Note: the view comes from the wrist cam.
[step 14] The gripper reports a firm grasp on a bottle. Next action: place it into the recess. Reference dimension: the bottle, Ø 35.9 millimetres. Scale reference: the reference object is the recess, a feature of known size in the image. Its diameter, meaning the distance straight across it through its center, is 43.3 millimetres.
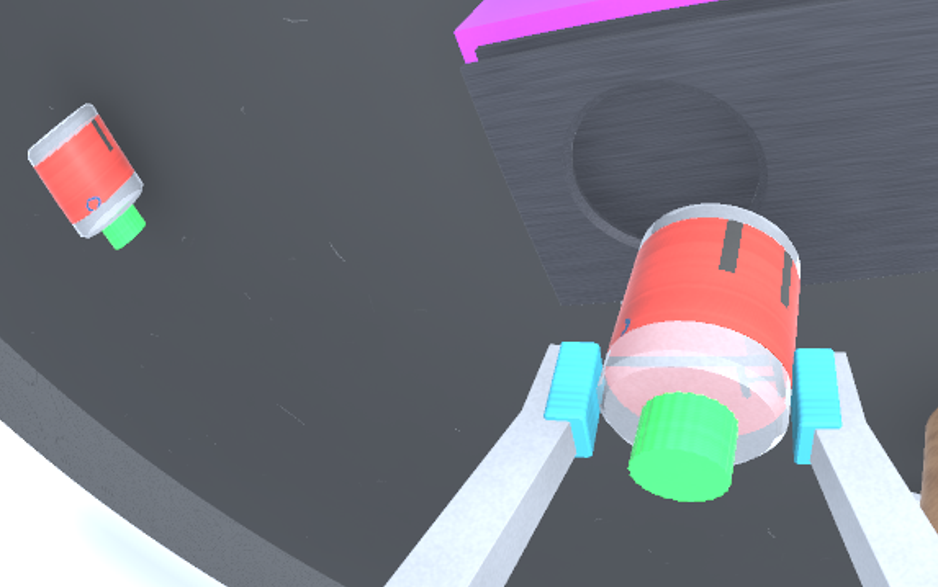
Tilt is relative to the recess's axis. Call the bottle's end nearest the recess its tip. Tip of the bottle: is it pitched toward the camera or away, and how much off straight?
Toward, 2°

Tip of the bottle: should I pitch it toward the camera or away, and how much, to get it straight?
Away, 2°

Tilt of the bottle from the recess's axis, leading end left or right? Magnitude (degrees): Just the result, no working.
Right, 1°

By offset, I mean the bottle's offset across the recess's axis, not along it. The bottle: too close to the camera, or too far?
Too far

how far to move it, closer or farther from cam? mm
closer, 12.0 mm
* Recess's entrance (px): [662, 173]
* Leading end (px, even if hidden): [720, 261]
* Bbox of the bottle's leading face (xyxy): [650, 205, 791, 310]
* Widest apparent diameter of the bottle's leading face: 143 px
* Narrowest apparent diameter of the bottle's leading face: 103 px
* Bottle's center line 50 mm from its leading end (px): [684, 450]
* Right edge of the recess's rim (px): [756, 193]
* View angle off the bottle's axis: 44°
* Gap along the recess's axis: 11.5 mm
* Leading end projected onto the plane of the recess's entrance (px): [724, 229]
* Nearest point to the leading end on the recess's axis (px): [654, 204]
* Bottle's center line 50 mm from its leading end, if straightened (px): [693, 445]
